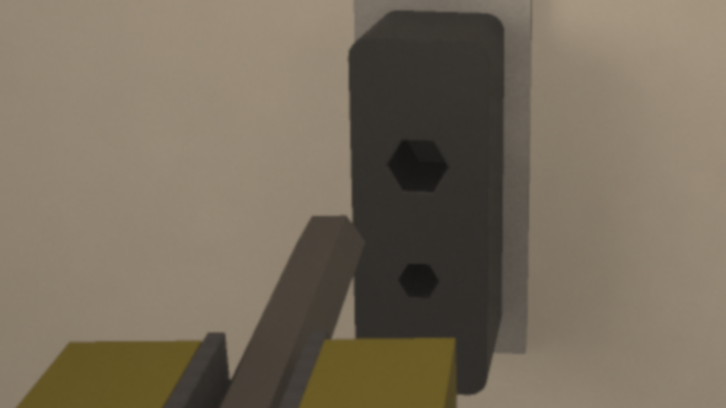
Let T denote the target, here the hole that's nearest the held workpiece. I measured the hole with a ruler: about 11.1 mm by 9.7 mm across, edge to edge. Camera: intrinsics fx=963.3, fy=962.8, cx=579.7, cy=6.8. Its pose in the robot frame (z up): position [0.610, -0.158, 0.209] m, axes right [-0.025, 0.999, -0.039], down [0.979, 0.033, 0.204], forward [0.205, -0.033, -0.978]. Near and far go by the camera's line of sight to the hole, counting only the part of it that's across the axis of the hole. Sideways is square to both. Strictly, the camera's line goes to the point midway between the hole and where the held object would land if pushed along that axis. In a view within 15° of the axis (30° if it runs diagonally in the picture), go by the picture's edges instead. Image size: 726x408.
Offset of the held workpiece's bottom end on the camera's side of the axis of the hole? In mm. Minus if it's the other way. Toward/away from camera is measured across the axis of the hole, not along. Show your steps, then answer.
Tip at x=330, y=242, hole at x=417, y=167
Gap along the axis ≈ 37.1 mm
Pushed straight in, it lands at x=391, y=150
Its miss has a component of 1.2 px toward the camera
Scale that way ≈ 5.22 px/mm
Offset = 1.2 / 5.22 = 0.2 mm
Answer: 0.2

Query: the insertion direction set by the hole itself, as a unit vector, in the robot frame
[0.00, 0.00, -1.00]

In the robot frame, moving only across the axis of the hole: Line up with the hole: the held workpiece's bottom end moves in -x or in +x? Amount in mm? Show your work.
Move right ≈ 5.6 mm, along [0.50, 0.87, 0.00]
Move away from the camera ≈ 0.2 mm, along [0.87, -0.50, 0.00]
x: 5.6 × 0.5 + 0.2 × 0.87 = 3.0 mm
Answer: +x, 3.0 mm

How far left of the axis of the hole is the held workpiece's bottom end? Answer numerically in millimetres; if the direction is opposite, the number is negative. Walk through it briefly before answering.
Tip at x=330, y=242, hole at x=417, y=167
Gap along the axis ≈ 37.1 mm
Pushed straight in, it lands at x=391, y=150
Its miss has a component of 31.1 px left
Scale that way ≈ 5.6 px/mm
Offset = 31.1 / 5.6 = 5.6 mm
Answer: 5.6

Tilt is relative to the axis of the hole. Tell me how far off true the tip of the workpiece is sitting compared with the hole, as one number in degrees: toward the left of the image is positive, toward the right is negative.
6°

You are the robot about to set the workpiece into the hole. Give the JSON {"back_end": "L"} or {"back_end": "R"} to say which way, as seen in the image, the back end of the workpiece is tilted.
{"back_end": "R"}

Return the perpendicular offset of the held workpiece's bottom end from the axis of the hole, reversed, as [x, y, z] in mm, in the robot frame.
[3.0, 4.7, 0.0]

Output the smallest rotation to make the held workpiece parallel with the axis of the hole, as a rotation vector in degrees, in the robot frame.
[5, -4, 0]
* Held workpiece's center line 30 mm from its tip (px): x=275, y=376
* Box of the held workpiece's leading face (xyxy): [298, 215, 363, 268]
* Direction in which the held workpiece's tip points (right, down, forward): [-0.04, -0.27, 0.96]
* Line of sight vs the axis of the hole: 24°
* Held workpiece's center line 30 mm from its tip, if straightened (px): x=251, y=361
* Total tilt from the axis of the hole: 6°
